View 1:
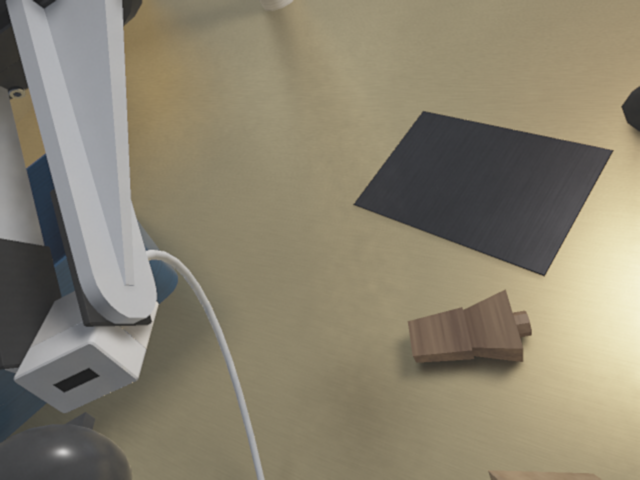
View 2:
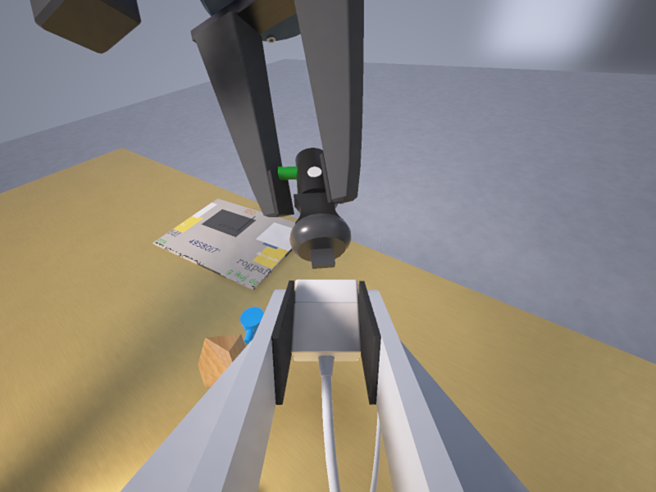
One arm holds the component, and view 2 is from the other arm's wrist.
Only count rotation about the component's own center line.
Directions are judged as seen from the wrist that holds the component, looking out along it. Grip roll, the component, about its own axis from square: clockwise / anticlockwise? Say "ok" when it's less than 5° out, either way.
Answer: Anticlockwise

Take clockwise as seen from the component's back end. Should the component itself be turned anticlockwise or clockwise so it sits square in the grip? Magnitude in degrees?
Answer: 29.7° clockwise

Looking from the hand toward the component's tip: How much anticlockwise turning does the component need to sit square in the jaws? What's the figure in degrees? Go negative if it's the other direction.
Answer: -29.7

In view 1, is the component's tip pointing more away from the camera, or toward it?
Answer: Away
